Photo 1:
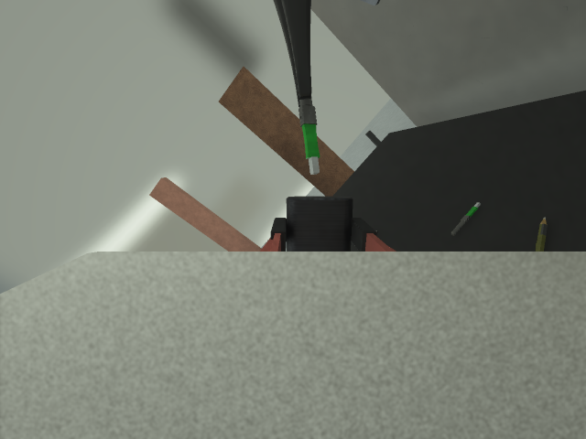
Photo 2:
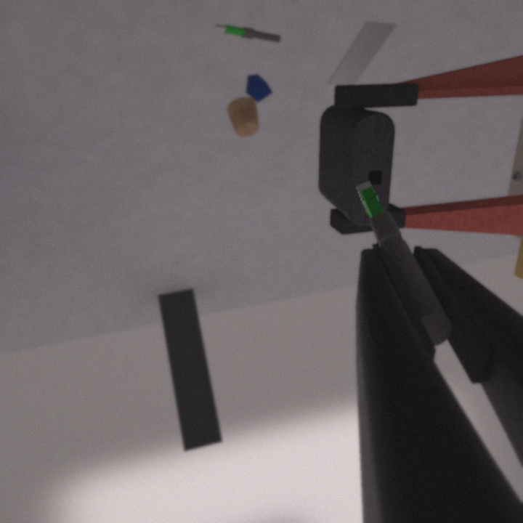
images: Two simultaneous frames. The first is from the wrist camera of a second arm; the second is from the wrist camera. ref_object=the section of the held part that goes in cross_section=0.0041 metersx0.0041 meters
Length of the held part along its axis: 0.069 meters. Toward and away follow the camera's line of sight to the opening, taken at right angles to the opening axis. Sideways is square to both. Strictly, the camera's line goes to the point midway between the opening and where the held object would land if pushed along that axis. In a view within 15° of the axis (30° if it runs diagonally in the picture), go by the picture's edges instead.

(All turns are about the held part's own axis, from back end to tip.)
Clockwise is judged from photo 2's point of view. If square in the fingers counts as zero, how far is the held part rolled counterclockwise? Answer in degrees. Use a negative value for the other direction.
+23

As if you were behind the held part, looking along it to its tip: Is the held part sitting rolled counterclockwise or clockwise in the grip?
counterclockwise

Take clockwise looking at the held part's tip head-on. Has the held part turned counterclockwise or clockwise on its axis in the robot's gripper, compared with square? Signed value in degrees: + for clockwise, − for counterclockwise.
+23

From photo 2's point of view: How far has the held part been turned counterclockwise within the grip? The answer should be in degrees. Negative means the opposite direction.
+23
